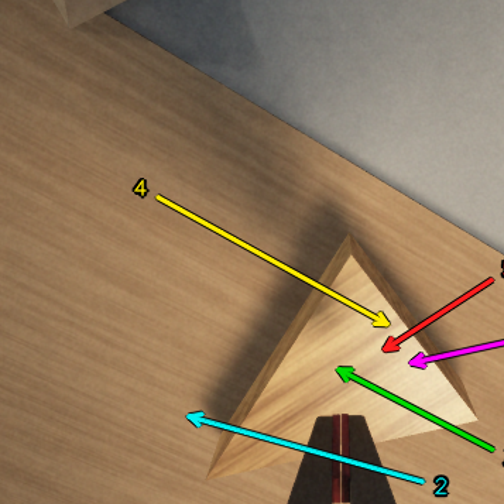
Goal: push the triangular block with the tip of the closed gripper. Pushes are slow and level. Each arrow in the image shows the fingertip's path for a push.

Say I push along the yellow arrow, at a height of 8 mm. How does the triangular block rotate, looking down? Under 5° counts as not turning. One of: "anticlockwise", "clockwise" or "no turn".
clockwise
